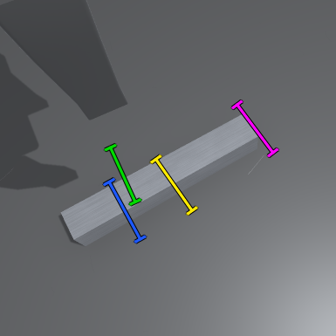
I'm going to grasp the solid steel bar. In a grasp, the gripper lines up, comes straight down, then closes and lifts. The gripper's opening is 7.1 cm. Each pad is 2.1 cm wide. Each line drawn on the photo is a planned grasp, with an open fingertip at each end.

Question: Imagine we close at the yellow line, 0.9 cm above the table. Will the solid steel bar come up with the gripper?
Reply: Yes
